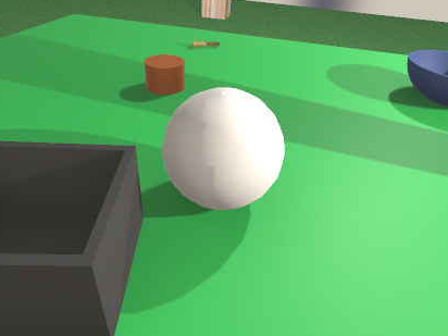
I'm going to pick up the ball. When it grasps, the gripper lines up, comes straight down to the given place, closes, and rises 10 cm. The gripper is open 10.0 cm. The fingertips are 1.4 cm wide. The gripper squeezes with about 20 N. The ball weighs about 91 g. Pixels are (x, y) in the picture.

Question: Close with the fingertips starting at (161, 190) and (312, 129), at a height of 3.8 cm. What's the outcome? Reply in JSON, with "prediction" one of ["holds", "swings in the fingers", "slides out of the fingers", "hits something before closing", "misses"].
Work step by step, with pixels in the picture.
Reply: Way in: clear.
The fingers overlap it by 2.7 cm from their tips.
Width at the pads: 6.0 cm
Once gripped, the pads press on it about 20° from head-on.
Weight: about 91 g
Center of mass: (223, 148), 1.7 cm horizontally from the middle of where it's gripped
The pads can hold that.
Answer: {"prediction": "holds"}
